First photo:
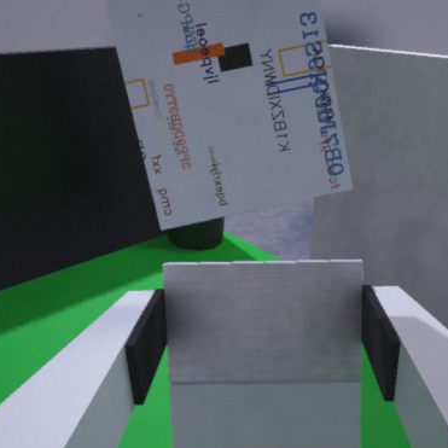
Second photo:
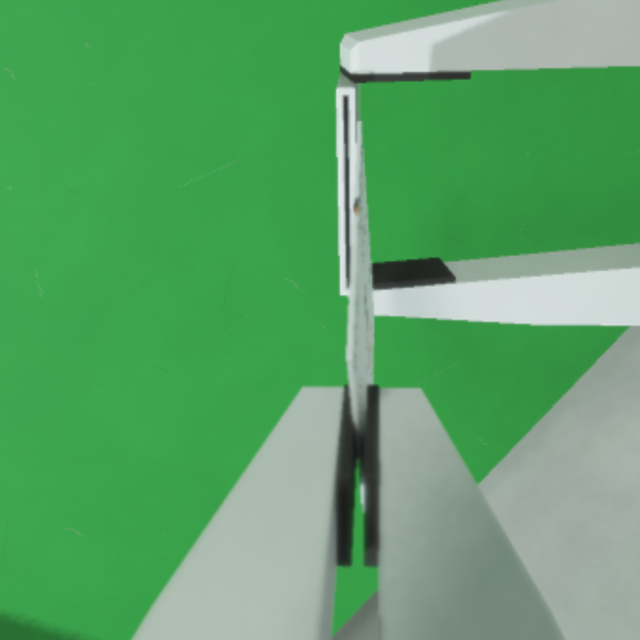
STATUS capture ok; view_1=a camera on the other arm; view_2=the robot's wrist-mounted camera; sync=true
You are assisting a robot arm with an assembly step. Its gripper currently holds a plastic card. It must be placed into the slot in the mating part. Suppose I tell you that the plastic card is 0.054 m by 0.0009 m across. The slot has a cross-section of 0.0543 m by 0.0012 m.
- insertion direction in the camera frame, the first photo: [0.02, 0.99, 0.17]
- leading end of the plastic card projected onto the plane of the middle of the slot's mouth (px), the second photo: (367, 203)
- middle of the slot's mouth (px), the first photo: (262, 262)
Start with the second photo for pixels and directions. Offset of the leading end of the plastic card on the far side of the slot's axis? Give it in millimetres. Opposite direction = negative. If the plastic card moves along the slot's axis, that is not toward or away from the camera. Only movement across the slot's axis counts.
0.6
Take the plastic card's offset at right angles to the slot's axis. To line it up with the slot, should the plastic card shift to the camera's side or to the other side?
the camera's side
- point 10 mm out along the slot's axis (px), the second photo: (345, 211)
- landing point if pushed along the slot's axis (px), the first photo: (258, 264)
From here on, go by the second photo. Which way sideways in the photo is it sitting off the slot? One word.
right
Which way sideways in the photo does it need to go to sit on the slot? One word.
left
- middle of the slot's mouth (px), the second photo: (347, 200)
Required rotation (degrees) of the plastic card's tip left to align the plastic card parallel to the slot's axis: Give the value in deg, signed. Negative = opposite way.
-1
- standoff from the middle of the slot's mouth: 15.1 mm
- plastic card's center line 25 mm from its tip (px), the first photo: (237, 116)
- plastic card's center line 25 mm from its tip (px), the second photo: (365, 276)
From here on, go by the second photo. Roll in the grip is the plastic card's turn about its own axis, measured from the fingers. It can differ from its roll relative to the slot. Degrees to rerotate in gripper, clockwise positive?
+4°
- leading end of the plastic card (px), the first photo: (257, 209)
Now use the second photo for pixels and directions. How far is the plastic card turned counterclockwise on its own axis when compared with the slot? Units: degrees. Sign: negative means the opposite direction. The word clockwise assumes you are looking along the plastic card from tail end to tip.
4
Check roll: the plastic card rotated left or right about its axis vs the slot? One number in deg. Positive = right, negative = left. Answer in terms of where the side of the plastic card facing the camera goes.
-4
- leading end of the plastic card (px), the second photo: (366, 222)
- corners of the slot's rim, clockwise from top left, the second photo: (343, 100), (348, 100), (350, 286), (346, 286)
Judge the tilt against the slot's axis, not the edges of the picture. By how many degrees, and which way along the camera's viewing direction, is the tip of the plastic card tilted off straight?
11° toward the camera
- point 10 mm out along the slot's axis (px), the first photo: (261, 227)
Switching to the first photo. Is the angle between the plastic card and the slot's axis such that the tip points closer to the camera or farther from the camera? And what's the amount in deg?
0°
